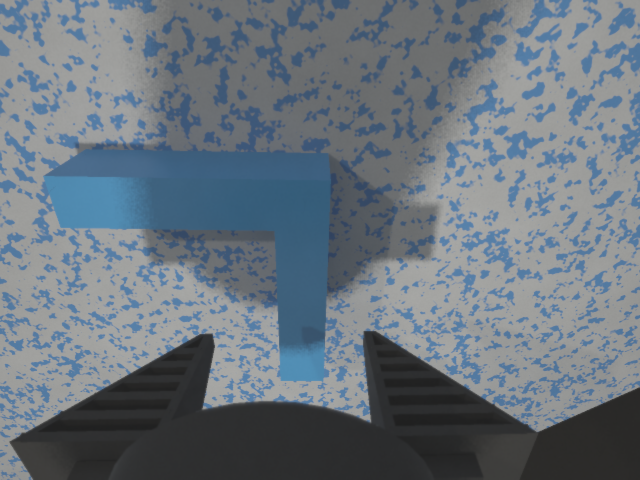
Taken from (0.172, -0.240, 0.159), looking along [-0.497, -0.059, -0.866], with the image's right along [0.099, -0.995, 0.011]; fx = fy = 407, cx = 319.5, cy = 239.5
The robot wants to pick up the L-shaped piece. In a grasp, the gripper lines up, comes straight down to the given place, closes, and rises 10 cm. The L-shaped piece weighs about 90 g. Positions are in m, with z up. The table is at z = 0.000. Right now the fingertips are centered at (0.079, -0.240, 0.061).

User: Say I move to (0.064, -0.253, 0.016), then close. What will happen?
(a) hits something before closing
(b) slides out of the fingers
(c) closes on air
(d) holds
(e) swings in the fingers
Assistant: d
